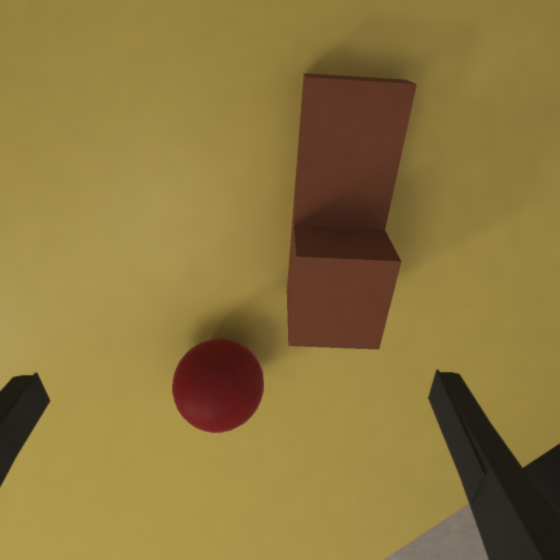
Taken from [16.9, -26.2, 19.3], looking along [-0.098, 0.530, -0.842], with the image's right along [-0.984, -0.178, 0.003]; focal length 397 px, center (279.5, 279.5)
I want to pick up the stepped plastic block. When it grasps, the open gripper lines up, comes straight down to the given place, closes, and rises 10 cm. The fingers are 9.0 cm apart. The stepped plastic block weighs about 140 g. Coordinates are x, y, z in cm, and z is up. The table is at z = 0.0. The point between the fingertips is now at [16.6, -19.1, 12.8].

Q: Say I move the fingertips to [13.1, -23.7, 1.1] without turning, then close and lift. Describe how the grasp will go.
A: It's held firmly, and lifts cleanly.

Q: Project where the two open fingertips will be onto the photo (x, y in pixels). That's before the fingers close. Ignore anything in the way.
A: [251, 113] and [461, 112]

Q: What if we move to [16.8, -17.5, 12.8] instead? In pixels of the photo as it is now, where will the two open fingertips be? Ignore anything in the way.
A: [43, 427] and [400, 424]

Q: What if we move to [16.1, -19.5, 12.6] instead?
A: [68, 370] and [455, 367]
